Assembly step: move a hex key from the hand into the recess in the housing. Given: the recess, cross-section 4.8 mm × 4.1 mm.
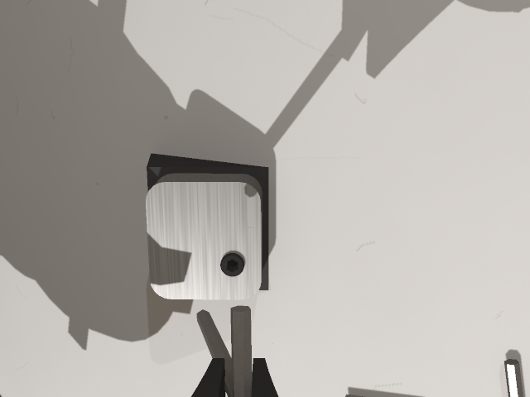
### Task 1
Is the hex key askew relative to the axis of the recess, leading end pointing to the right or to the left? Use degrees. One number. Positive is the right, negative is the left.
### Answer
-13
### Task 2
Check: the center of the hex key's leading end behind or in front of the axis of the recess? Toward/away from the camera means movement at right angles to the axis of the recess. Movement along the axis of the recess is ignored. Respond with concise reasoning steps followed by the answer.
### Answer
Leading end at (202,315), recess at (232,265)
Gap along the axis ≈ 29.1 mm
Pushed straight in, it lands at (213,278)
Its miss has a component of 16.4 px away from the viewer
Scale that way ≈ 2.77 px/mm
Offset = 16.4 / 2.77 = 5.9 mm
So: behind
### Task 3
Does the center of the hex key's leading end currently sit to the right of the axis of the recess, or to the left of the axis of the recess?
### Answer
left
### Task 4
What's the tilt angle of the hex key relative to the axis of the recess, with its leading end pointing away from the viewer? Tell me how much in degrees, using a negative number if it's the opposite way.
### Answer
11
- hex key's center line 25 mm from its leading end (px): (216,347)
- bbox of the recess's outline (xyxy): [226, 259, 238, 272]
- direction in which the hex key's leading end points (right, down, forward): [-0.24, -0.12, 0.96]
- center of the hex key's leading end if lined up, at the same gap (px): (224,301)
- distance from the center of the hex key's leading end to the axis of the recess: 7.7 mm
